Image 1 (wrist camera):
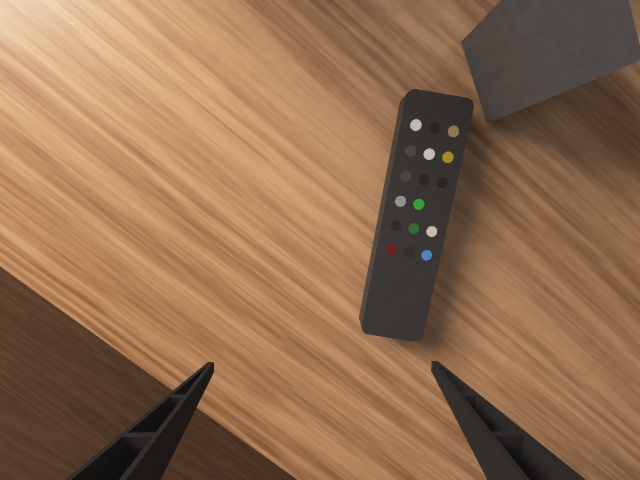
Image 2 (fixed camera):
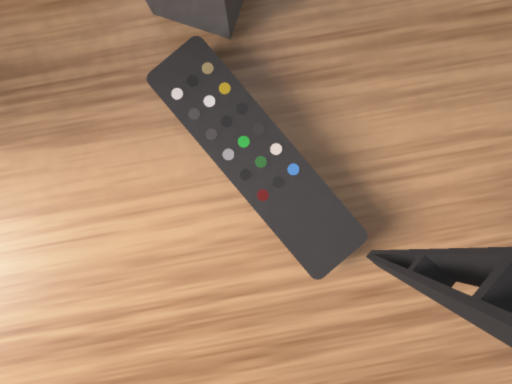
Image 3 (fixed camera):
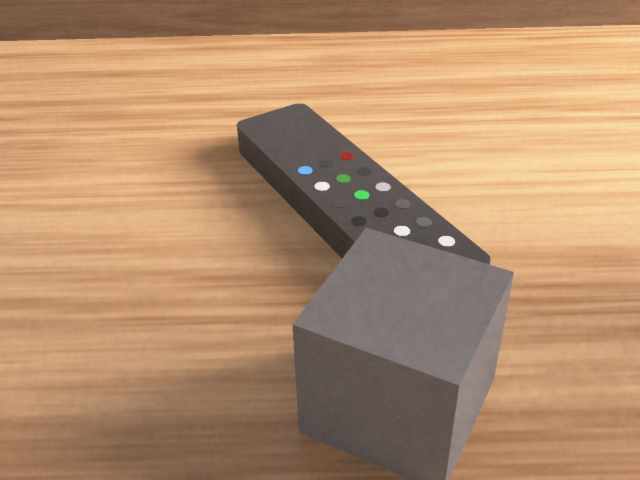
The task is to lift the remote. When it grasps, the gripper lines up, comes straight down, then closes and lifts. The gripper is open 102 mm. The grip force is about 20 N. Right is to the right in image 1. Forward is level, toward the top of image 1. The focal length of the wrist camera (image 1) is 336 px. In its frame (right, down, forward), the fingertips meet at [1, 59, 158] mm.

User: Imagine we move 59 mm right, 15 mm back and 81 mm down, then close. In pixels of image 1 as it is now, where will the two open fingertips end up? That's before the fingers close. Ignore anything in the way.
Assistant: [333, 327] and [476, 326]

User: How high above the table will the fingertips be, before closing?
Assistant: 8 mm

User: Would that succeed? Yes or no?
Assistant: Yes

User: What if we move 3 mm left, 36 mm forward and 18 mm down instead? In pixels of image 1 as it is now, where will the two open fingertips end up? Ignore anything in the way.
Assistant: [215, 281] and [417, 280]

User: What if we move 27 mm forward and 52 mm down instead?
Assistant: [238, 280] and [405, 279]

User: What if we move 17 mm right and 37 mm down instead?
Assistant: [262, 333] and [439, 332]

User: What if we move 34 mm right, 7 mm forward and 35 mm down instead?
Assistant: [292, 322] and [472, 321]

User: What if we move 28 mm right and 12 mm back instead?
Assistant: [273, 390] and [488, 389]

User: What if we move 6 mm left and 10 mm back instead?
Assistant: [203, 386] and [418, 385]

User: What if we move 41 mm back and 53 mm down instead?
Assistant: [243, 382] and [401, 381]

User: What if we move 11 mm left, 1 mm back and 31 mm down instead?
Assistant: [211, 339] and [393, 338]
